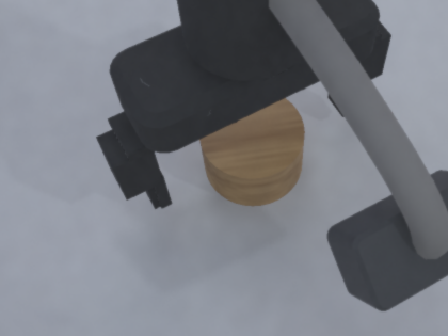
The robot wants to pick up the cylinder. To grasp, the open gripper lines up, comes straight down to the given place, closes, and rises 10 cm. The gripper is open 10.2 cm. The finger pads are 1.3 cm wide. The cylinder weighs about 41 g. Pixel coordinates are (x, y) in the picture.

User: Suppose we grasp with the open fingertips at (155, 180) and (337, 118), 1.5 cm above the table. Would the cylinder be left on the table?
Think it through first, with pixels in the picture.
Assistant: Way in: clear.
The fingers overlap it by 1.6 cm from their tips.
Width at the pads: 5.2 cm
Once gripped, the pads press on it head-on.
Weight: about 41 g
Center of mass: (252, 147), 0.1 cm horizontally from the middle of where it's gripped
The pads can hold that.
Answer: No
